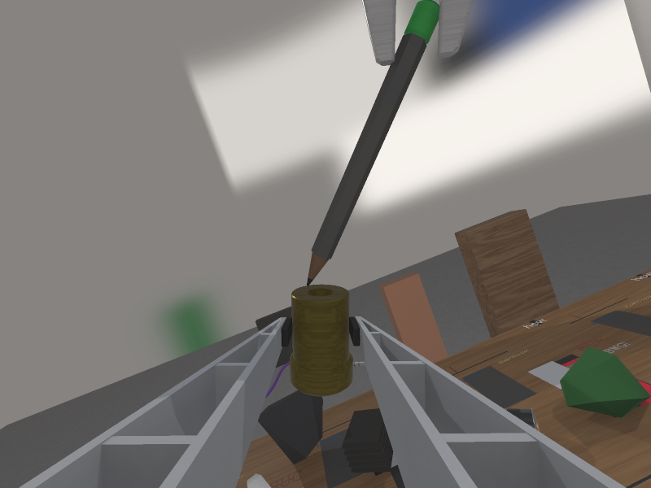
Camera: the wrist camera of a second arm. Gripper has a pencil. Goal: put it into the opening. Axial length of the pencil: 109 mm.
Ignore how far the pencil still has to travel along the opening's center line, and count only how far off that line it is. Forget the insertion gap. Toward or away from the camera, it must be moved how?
Toward the camera
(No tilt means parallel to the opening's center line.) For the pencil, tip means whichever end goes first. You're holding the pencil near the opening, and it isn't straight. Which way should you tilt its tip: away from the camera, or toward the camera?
toward
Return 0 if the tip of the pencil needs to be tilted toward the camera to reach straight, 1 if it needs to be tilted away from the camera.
0
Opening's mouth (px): x=320, y=292
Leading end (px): x=307, y=285
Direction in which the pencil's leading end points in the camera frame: [-0.39, 0.89, 0.24]
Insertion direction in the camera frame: [0.01, 0.99, 0.15]
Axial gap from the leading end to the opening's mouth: 1.4 mm
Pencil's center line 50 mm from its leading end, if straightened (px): x=305, y=163
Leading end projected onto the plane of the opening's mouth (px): x=307, y=288
